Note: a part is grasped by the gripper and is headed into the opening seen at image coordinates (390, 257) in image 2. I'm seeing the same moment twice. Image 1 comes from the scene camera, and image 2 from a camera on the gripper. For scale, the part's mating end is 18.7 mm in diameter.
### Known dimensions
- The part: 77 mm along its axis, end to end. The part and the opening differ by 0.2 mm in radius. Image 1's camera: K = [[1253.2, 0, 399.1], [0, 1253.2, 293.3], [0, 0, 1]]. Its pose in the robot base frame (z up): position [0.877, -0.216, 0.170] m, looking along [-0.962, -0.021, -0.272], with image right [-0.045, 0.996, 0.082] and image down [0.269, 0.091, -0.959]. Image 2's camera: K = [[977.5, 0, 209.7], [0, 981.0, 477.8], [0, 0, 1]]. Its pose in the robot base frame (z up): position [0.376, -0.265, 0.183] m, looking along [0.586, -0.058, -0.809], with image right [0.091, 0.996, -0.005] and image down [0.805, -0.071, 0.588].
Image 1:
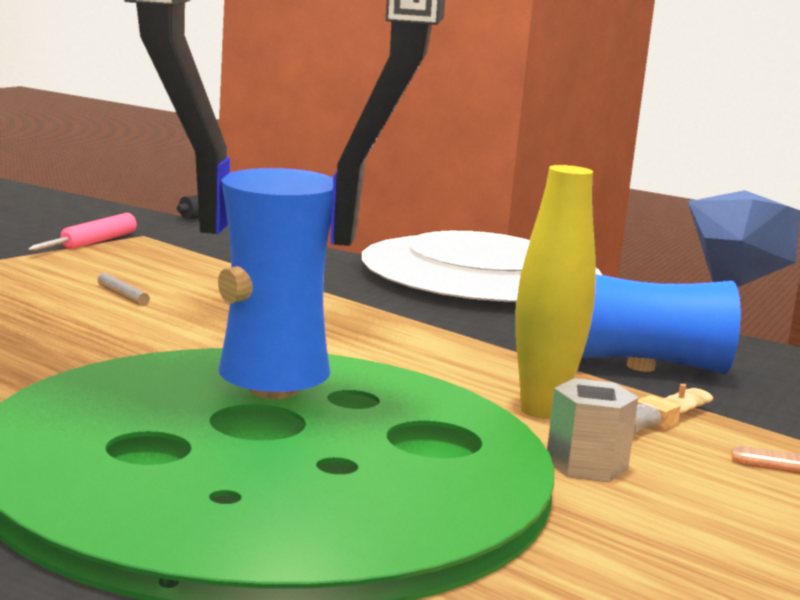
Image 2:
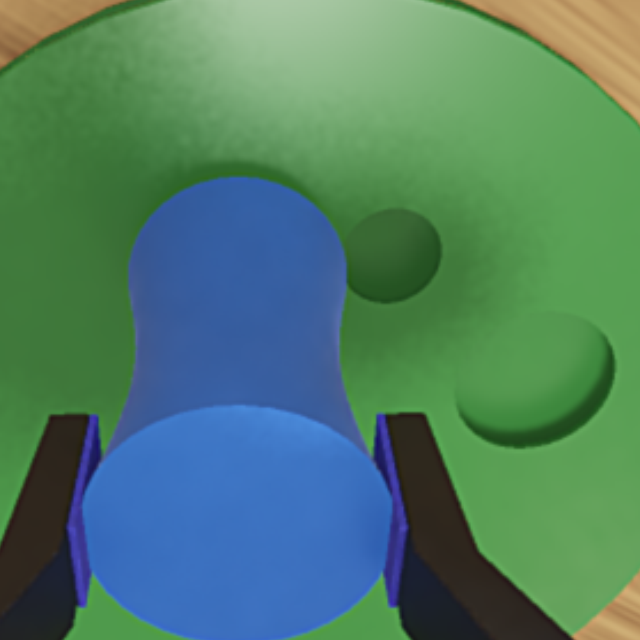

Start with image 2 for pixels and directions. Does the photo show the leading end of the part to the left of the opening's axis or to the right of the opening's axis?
Left
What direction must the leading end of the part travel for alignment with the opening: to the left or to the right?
Right
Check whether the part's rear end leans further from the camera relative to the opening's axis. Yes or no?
Yes
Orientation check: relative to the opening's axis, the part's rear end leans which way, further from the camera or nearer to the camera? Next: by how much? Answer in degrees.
Further, 2°
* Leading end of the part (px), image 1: (274, 389)
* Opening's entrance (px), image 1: (353, 399)
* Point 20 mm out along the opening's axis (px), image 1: (357, 346)
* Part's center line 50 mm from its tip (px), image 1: (278, 256)
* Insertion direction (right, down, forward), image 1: [-0.08, 0.96, 0.27]
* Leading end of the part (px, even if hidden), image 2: (237, 266)
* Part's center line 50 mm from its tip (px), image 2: (236, 416)
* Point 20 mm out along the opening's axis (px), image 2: (407, 304)
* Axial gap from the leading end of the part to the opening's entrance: 0.5 mm
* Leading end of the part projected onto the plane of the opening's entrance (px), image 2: (237, 265)
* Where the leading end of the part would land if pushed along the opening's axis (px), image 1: (273, 390)
